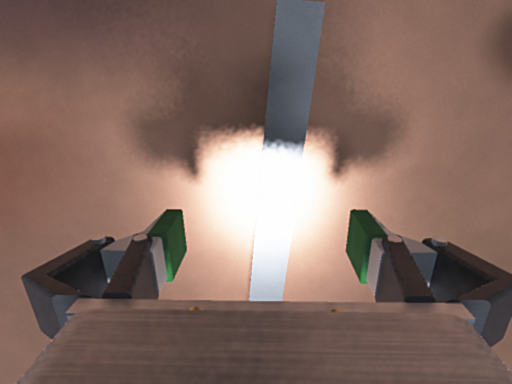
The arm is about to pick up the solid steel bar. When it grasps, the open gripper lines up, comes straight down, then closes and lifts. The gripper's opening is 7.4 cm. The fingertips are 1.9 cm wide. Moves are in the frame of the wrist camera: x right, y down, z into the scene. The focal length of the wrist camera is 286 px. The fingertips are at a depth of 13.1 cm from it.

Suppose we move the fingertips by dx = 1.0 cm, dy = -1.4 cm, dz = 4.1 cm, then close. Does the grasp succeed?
Yes.

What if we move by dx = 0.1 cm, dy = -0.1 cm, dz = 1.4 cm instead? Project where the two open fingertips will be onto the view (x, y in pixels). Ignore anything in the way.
(193, 224) and (339, 225)

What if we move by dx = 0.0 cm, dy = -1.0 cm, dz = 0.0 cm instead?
(185, 209) and (347, 209)
